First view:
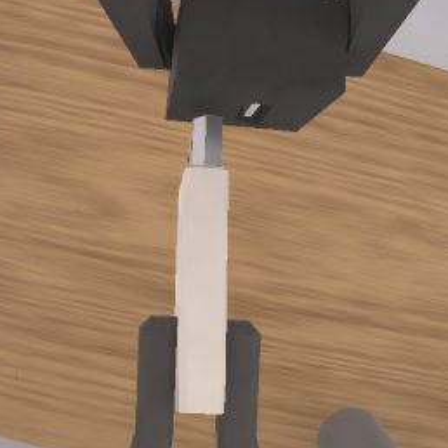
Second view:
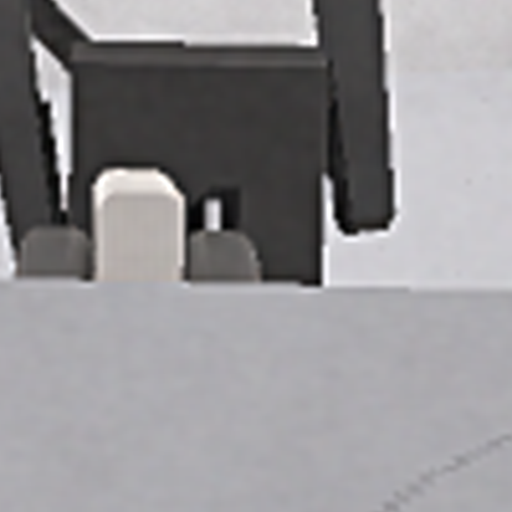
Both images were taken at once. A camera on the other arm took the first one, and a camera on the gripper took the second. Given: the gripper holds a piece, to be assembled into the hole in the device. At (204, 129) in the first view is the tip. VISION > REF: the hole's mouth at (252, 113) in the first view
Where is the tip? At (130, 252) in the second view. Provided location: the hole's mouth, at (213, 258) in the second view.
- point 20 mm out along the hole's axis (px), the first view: (245, 228)
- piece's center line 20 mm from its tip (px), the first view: (200, 245)
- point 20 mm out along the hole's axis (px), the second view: (220, 311)
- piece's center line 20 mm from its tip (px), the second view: (133, 267)
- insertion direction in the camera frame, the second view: [0.07, -0.15, 0.99]
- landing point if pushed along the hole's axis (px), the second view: (130, 242)
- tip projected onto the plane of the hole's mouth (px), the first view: (205, 107)

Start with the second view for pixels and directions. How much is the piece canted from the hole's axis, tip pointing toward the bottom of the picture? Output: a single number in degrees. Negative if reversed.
10
